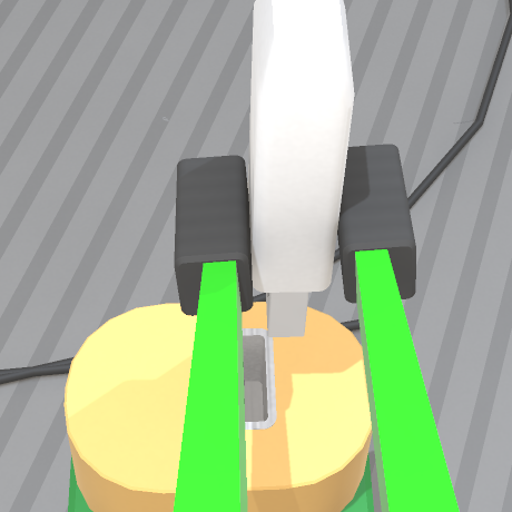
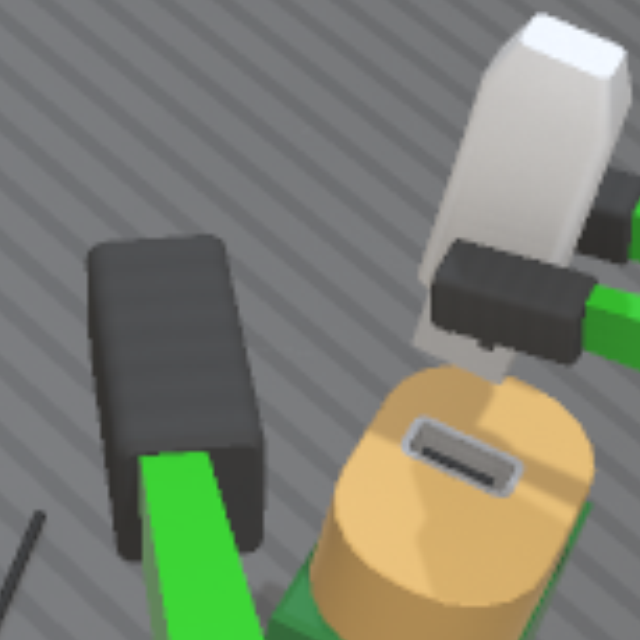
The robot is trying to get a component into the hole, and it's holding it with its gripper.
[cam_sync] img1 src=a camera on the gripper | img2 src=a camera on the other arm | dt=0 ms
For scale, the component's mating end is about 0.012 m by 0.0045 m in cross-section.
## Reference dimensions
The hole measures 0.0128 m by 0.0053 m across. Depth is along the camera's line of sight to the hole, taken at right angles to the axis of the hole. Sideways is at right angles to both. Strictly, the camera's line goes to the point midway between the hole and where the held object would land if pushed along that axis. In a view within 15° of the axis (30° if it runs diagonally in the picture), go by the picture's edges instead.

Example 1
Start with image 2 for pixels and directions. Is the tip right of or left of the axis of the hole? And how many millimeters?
left, 4.3 mm
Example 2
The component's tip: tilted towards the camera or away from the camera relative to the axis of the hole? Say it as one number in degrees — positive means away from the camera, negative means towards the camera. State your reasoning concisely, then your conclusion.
If it were straight, the component would be seen about 46° from end-on
It's seen about 46° from end-on
Its rear end leans 46 - 46 = 0°
=> 0
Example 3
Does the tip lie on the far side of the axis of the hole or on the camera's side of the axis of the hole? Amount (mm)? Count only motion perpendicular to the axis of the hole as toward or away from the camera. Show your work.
Image 2: tip at (461, 355), hole at (462, 456)
Image 1: tip at (283, 297), hole at (245, 377)
Let g be the gap along the axis, d the offset away from image 2's camera, and s the offset to the right in image 2
s ≈ -4.3 mm
In image 2 it looks 11.5 mm out along the axis: 0.69 g + 0.72 d + 0.01 s = 11.5
In image 1 it looks 4.4 mm across the axis (right is positive): 0.98 d + 0.19 s = 4.4
Solving: g = 11.2 mm, d = 5.3 mm
=> far side, 5.3 mm
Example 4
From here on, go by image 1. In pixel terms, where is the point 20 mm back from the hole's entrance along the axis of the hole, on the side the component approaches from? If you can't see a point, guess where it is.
(249, 291)
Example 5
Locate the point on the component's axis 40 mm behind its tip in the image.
(300, 76)
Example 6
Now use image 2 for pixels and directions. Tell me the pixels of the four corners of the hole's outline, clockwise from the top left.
(423, 421), (517, 465), (502, 493), (407, 448)
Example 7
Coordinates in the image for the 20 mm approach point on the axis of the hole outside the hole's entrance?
(503, 347)
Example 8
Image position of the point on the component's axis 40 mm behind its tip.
(548, 112)
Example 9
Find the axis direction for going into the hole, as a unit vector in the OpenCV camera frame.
[-0.13, 0.67, 0.73]
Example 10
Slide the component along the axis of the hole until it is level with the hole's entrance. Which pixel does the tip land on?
(440, 416)
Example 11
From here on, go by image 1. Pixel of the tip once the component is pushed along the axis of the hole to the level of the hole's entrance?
(280, 344)
